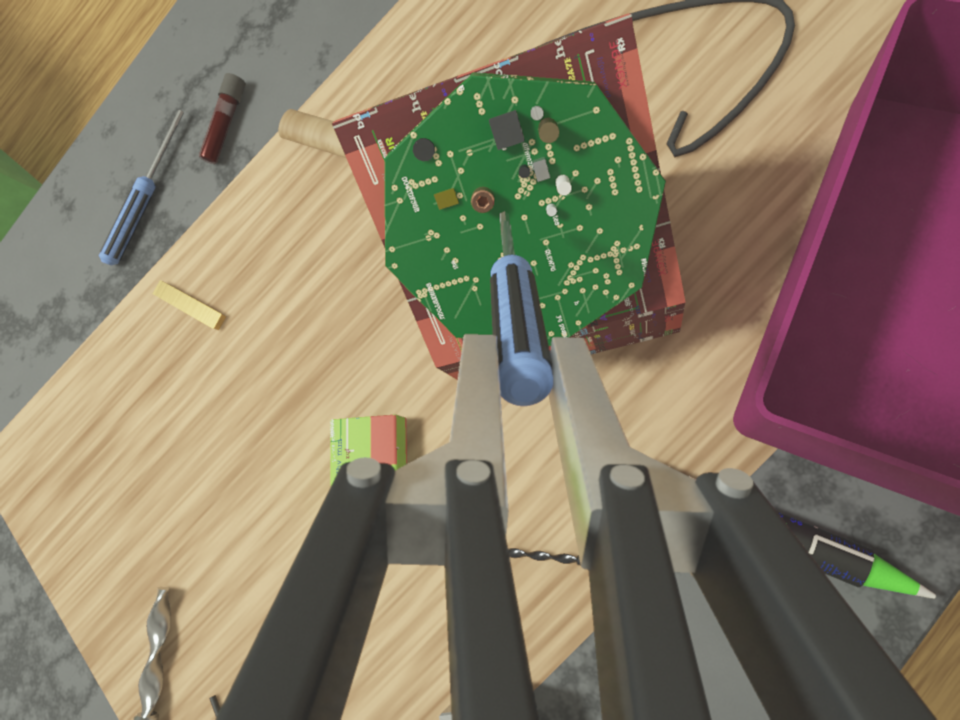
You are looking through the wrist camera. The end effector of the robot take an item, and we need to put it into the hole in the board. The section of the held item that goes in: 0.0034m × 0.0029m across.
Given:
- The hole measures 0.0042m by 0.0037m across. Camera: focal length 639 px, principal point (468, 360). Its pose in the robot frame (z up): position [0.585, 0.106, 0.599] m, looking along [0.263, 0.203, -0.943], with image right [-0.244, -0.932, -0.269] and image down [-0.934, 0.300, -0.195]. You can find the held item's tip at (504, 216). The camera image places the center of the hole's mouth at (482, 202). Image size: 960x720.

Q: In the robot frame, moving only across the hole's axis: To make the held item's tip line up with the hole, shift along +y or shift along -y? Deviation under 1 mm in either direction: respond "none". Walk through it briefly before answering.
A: Move right ≈ -7.9 mm, along [-0.33, -0.90, -0.27]
Move farther from the camera ≈ -0.1 mm, along [-0.64, 0.43, -0.64]
y: -7.9 × -0.9 + -0.1 × 0.43 = 7.1 mm
Final answer: +y
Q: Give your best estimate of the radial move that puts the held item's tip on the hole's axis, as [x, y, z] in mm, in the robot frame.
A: [2.7, 7.1, 2.2]
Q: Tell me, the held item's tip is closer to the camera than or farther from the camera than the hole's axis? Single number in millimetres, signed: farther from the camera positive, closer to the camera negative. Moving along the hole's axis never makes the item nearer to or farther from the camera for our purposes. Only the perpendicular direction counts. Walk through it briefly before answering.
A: Tip at (504, 216), hole at (482, 202)
Gap along the axis ≈ 12.6 mm
Pushed straight in, it lands at (504, 204)
Its miss has a component of 0.3 px farther from the camera
Scale that way ≈ 2.77 px/mm
Offset = 0.3 / 2.77 = 0.1 mm
Final answer: 0.1
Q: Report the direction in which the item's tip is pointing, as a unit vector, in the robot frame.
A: [0.69, 0.01, -0.72]
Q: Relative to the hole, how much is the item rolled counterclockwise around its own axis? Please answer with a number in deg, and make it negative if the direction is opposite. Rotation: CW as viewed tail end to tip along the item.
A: -21
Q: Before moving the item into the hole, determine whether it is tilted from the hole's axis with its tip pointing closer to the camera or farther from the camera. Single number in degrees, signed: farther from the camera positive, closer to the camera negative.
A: 1
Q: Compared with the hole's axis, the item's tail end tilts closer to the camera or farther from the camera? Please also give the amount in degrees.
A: 1° closer
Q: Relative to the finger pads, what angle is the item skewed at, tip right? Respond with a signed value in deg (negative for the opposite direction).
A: 1
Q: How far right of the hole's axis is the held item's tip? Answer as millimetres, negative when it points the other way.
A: 7.9
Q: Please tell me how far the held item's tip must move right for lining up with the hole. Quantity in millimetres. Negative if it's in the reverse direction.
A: -7.9
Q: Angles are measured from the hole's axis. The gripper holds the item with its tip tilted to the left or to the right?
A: The tip is tilted to the left.
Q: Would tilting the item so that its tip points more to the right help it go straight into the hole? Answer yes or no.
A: yes
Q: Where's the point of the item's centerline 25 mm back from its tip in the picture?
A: (507, 241)
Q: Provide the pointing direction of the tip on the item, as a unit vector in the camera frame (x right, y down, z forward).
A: [0.01, -0.50, 0.86]
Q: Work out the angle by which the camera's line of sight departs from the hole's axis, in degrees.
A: 18
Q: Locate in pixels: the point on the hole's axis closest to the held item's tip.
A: (481, 213)
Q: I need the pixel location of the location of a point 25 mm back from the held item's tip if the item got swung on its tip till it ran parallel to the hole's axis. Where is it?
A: (503, 242)
